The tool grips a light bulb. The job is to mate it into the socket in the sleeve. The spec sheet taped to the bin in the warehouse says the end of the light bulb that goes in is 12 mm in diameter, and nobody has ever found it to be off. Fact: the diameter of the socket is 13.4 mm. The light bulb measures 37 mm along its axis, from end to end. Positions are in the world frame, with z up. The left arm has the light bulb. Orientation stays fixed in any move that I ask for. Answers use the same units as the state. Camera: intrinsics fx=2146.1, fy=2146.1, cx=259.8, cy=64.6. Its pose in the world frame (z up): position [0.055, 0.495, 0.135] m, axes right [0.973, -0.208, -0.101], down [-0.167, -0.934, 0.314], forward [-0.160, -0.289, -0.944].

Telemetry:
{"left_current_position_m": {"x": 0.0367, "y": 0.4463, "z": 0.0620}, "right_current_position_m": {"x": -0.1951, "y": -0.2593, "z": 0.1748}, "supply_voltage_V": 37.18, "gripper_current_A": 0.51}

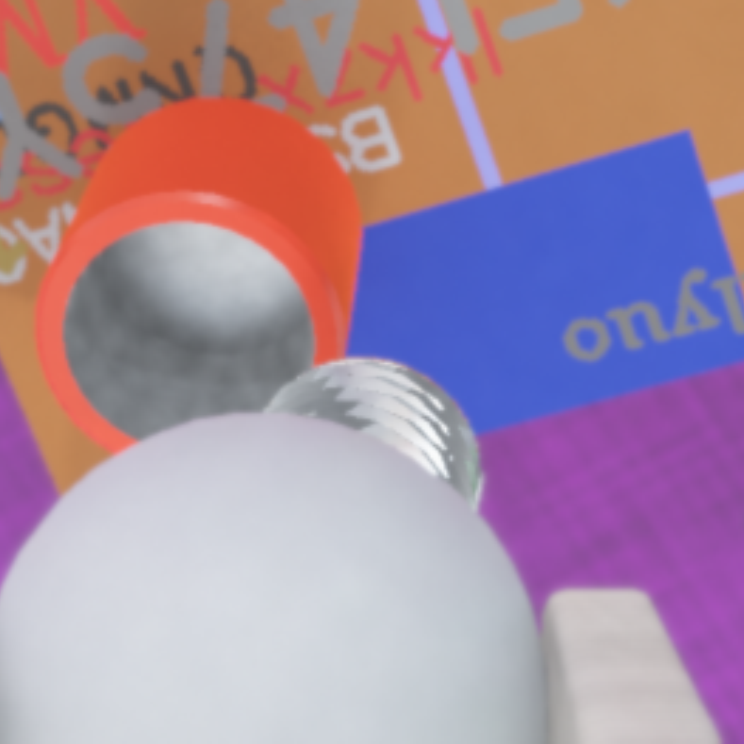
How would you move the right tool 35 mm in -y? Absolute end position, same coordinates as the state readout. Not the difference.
{"x": -0.1951, "y": -0.2943, "z": 0.1748}
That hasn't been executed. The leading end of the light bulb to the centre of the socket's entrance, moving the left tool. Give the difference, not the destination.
{"x": -0.0086, "y": 0.0064, "z": -0.0041}
